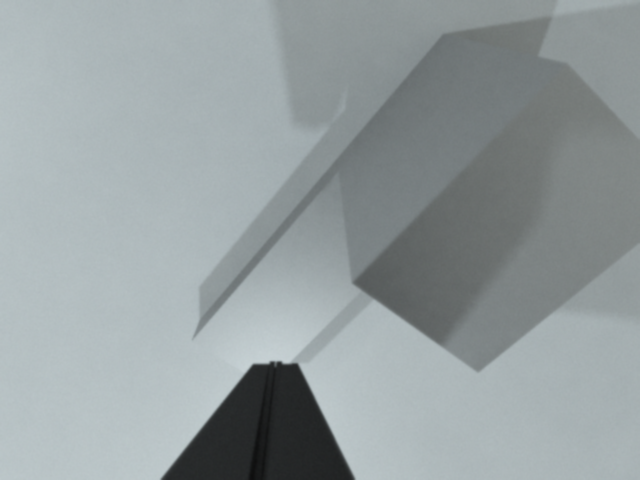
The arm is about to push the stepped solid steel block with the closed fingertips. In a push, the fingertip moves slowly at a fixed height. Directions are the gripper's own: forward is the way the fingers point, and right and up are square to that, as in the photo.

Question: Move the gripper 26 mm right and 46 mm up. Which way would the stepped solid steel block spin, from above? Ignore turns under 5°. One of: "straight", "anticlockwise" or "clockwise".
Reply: clockwise

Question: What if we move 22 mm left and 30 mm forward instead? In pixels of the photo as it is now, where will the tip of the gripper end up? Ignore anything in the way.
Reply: (207, 313)

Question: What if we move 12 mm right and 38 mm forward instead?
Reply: (326, 298)
